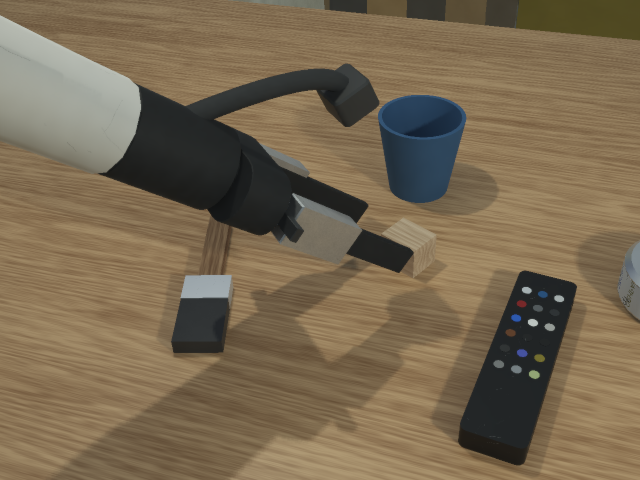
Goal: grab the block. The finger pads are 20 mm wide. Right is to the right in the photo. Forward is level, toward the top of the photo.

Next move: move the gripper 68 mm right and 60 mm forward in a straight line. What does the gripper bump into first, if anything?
The cup
